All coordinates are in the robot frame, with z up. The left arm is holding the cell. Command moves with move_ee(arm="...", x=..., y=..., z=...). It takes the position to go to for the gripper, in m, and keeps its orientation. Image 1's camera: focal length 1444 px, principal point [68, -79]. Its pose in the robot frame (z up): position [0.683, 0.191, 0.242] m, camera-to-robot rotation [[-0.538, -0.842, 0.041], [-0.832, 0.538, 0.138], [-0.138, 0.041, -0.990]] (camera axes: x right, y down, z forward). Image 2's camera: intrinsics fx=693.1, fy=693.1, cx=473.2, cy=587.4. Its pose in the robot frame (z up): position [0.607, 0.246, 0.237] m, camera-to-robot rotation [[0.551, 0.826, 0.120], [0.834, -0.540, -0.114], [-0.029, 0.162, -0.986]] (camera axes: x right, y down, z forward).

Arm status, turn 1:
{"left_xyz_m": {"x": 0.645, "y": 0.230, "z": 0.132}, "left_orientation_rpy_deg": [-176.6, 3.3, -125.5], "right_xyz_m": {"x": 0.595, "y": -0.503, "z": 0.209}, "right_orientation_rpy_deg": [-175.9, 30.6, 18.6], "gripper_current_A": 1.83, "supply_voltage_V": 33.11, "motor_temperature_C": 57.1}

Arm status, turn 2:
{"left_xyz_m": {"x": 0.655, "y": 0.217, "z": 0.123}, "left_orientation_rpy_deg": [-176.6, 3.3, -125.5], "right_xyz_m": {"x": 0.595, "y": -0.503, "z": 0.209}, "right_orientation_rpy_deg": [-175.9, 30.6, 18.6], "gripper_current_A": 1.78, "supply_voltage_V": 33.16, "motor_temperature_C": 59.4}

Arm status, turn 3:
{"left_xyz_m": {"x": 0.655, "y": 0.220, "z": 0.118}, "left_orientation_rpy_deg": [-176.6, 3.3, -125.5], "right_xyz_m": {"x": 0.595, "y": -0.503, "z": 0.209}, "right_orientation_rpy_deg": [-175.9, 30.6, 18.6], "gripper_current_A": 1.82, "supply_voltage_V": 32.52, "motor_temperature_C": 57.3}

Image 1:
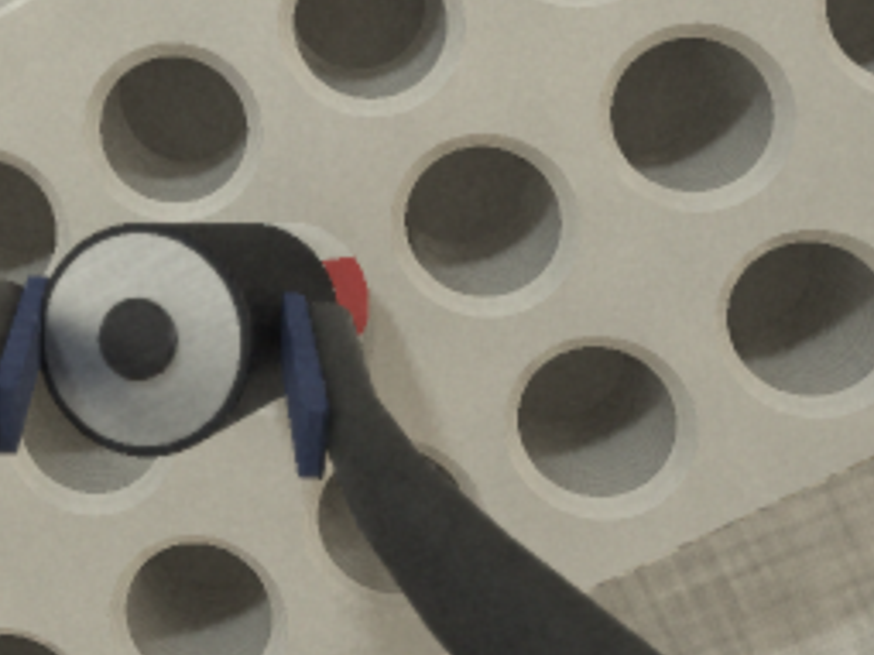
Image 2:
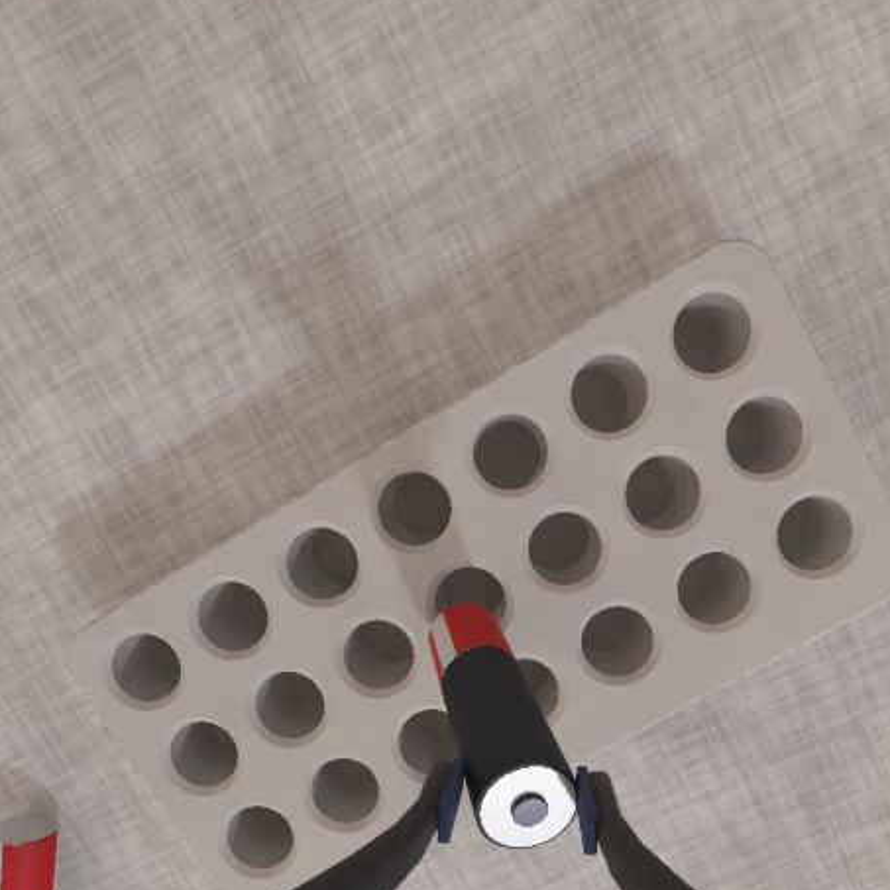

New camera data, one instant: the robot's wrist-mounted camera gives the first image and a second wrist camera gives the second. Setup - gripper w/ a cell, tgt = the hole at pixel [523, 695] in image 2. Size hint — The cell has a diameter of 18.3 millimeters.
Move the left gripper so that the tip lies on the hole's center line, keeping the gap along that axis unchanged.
move_ee(arm="left", x=0.679, y=0.223, z=0.118)

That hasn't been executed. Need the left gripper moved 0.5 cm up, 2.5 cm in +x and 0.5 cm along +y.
move_ee(arm="left", x=0.680, y=0.225, z=0.123)
